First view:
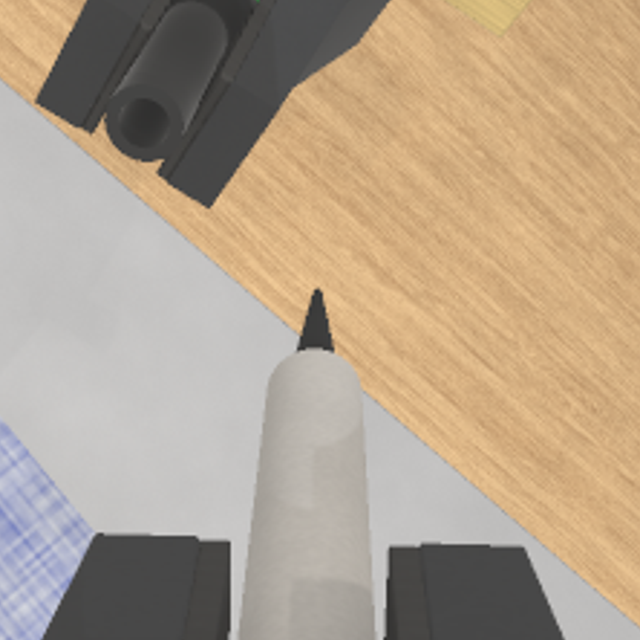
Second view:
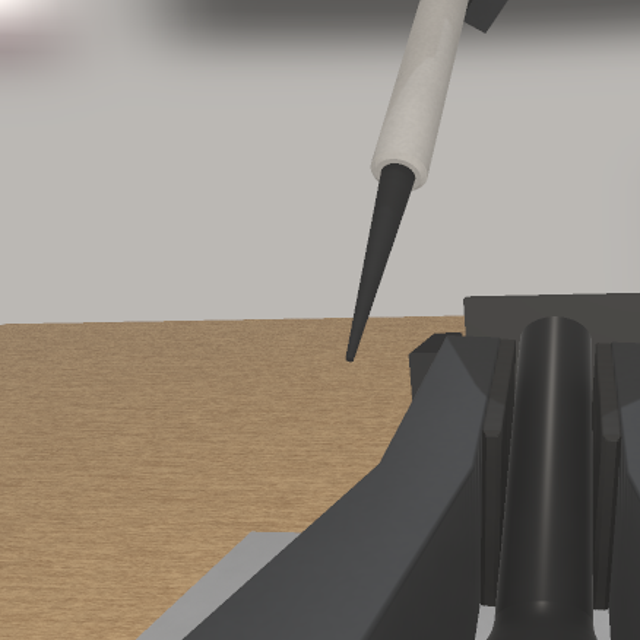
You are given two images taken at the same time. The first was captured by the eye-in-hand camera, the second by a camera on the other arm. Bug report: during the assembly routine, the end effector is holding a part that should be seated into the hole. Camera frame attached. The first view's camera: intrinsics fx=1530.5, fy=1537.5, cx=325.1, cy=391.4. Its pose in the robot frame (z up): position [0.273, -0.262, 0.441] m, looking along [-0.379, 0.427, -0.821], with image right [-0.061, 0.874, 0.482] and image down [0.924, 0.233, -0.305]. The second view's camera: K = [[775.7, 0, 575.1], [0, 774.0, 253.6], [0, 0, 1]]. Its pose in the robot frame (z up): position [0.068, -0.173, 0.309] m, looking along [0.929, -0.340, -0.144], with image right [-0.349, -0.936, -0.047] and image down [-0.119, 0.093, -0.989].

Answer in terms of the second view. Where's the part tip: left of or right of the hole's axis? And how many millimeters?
28.8 mm left
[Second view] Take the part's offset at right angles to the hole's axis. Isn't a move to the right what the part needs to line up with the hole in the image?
Yes
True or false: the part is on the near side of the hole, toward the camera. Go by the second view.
False
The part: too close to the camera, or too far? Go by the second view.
Too far
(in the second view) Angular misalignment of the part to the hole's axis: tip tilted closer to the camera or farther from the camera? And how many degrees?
10 degrees farther
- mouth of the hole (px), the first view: (144, 123)
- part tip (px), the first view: (317, 292)
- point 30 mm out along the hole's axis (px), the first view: (94, 213)
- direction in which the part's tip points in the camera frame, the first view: [0.00, -0.33, 0.94]
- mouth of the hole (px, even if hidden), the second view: (555, 341)
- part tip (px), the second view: (349, 359)
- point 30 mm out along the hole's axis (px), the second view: (561, 213)
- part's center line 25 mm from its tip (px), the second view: (382, 233)
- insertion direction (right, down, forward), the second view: [-0.01, 0.65, -0.76]
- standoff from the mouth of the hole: 1.2 mm
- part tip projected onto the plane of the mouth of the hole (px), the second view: (347, 365)
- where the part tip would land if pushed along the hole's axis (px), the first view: (318, 289)
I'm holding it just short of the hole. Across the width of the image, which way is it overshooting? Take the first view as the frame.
To the right.
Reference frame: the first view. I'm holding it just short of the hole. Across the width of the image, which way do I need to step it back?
To the left.
